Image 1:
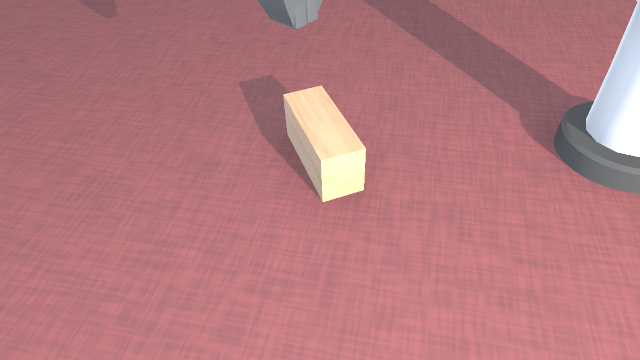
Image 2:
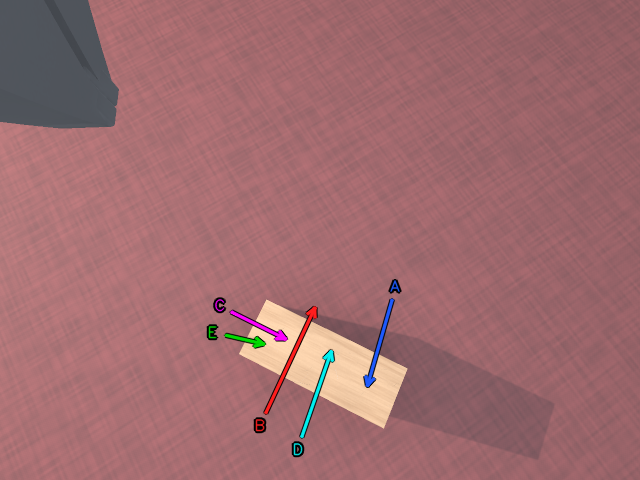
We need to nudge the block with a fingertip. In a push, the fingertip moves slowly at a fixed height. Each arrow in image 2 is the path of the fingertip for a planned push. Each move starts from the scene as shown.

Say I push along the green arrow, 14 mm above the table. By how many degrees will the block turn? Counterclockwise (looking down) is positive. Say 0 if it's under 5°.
0

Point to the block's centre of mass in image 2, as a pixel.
[322, 358]

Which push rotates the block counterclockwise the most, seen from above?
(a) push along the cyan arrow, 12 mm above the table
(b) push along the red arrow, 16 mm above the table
(a)
